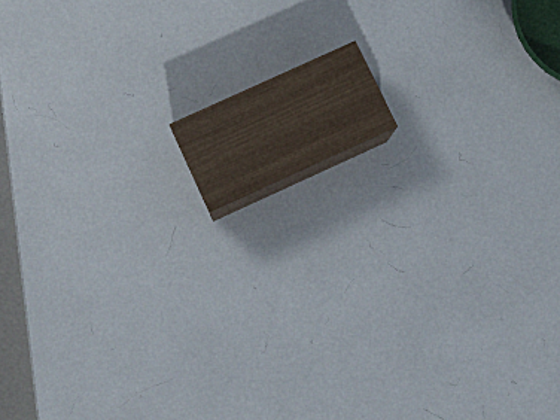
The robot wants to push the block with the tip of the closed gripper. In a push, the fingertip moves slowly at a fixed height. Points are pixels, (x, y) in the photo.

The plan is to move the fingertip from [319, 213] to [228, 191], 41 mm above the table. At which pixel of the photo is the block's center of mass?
[282, 133]

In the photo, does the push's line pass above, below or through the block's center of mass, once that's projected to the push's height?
Below it

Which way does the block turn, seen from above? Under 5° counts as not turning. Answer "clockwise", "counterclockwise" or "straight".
clockwise
